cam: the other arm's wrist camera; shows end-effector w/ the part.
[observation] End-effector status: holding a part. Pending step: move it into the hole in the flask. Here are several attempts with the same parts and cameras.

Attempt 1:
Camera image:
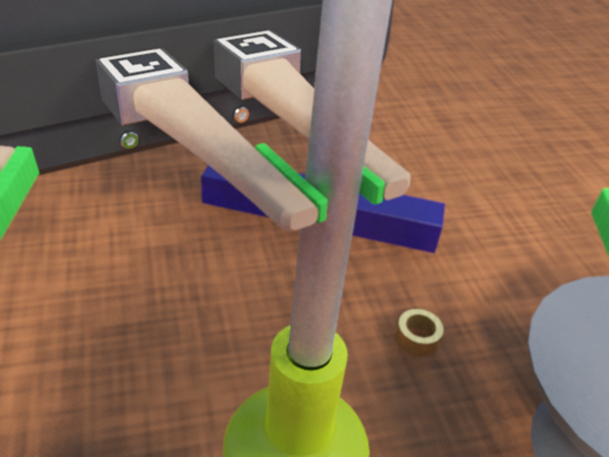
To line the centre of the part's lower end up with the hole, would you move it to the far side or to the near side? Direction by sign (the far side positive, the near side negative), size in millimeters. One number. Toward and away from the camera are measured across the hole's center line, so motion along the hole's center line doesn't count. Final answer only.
0

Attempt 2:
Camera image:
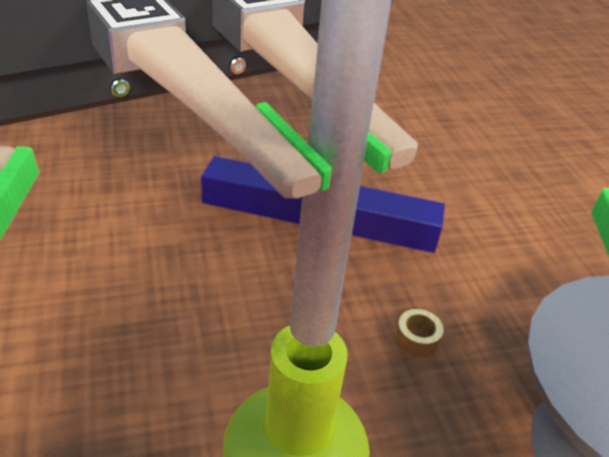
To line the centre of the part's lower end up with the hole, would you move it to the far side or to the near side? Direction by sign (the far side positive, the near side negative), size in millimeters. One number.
0

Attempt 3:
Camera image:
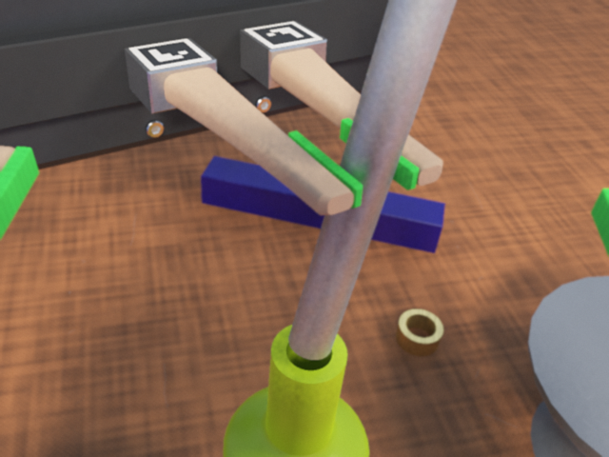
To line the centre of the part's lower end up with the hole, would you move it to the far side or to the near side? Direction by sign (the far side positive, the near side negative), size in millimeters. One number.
0

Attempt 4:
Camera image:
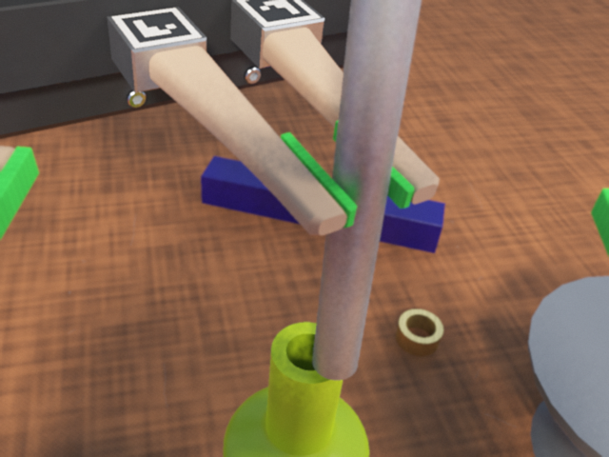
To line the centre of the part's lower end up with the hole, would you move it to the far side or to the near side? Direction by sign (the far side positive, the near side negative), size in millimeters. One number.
4

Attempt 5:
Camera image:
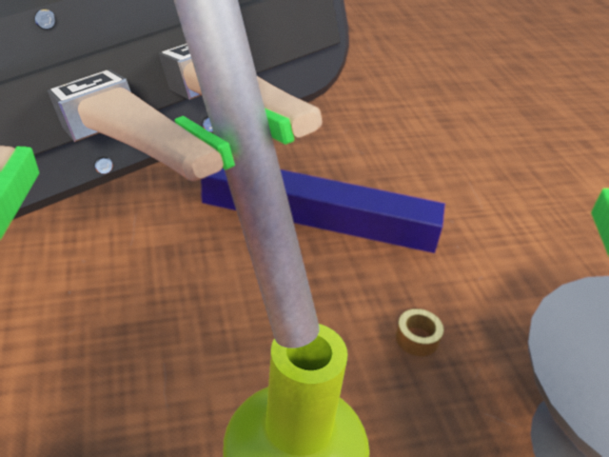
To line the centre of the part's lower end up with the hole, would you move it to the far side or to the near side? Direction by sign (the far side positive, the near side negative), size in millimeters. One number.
2

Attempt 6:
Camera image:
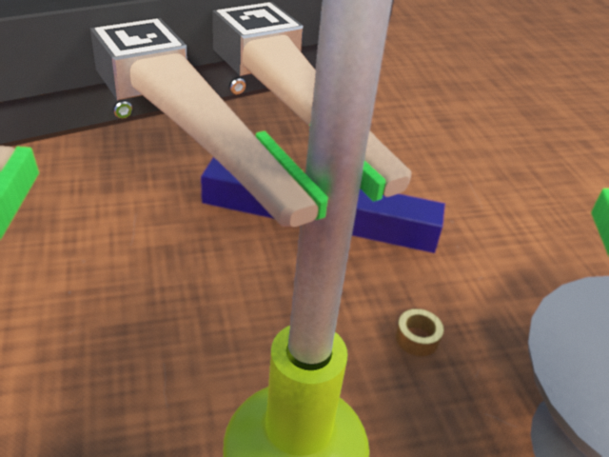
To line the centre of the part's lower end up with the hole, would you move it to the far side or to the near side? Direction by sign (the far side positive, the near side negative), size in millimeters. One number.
0

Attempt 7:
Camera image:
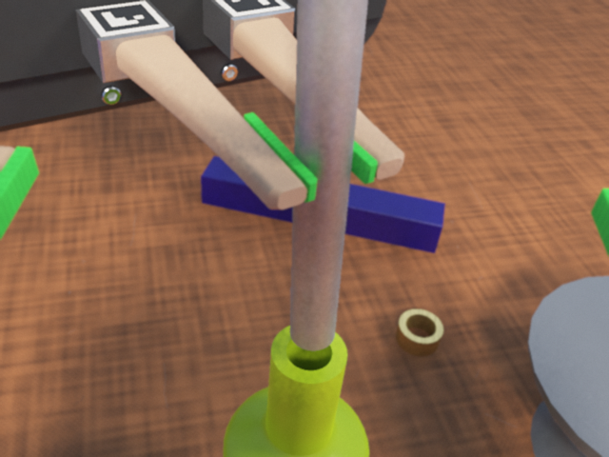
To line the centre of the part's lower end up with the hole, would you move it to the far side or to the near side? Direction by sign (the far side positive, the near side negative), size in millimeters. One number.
0

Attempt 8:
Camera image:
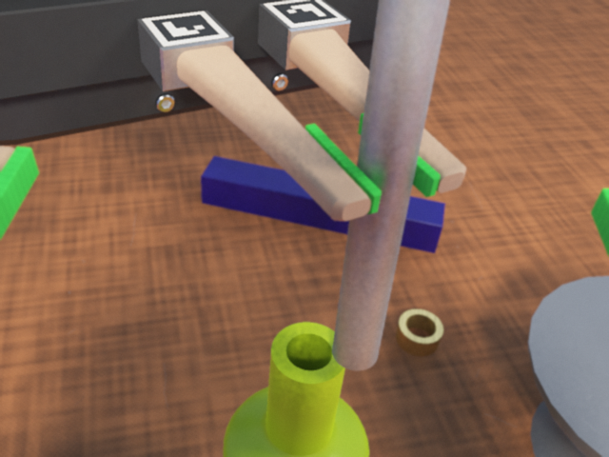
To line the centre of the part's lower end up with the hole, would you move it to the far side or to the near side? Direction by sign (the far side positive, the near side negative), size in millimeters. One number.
2
